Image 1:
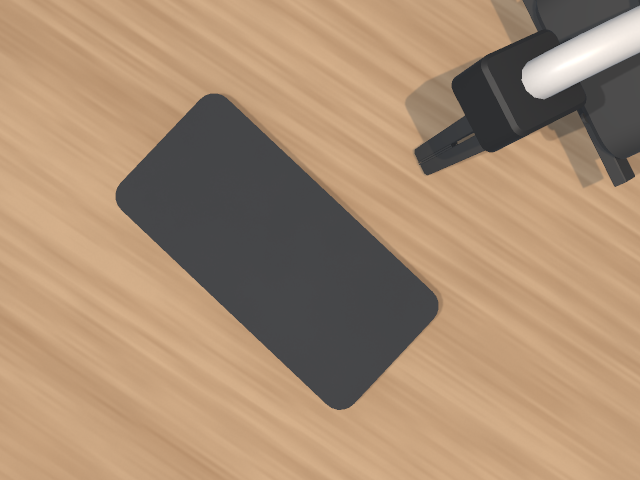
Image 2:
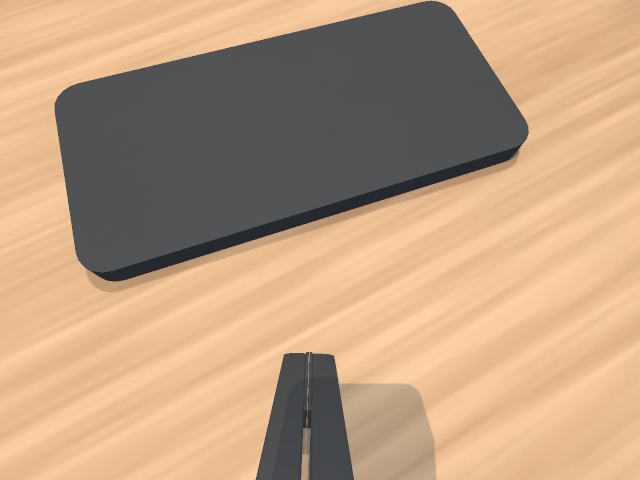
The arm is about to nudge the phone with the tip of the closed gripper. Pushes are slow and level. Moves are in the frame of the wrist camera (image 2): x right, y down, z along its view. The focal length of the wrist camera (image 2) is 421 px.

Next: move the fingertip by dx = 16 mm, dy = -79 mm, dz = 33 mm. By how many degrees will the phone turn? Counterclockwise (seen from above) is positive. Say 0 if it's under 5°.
22
